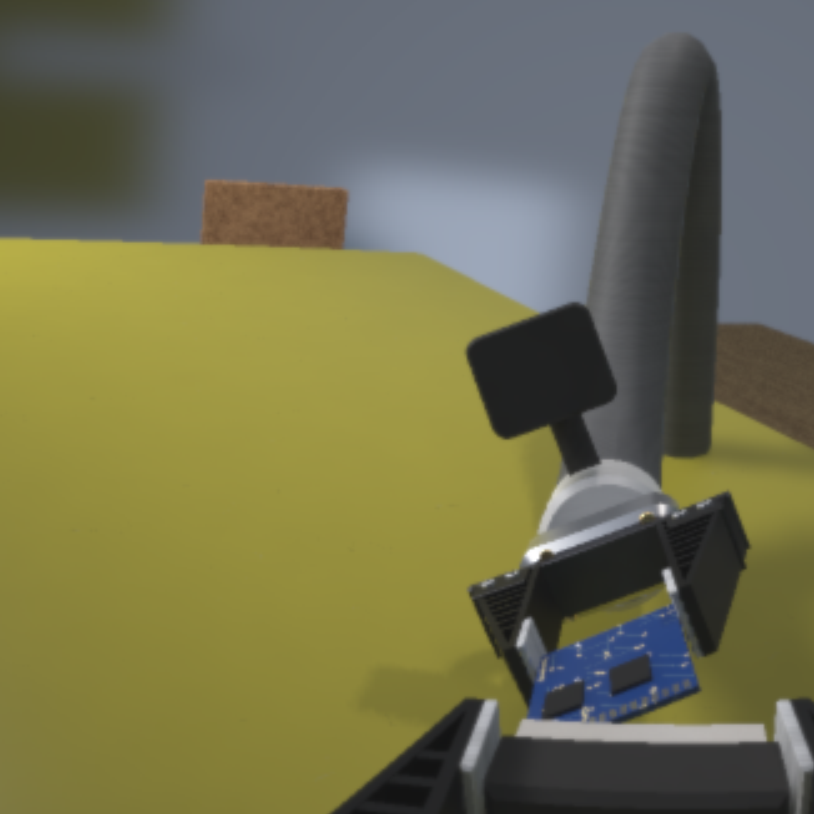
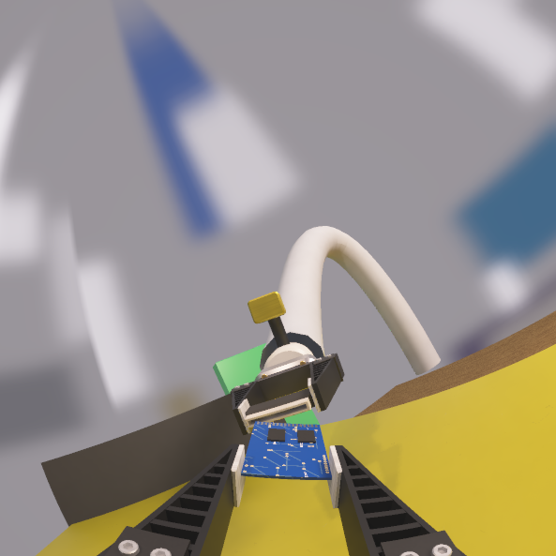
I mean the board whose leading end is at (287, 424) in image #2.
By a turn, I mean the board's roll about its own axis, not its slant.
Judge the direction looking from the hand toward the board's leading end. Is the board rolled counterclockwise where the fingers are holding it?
no

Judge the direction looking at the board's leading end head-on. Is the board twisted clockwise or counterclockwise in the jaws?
counterclockwise

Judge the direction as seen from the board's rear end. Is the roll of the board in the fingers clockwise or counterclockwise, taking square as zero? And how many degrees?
clockwise, 3°

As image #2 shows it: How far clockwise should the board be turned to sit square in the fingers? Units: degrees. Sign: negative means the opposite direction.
-3
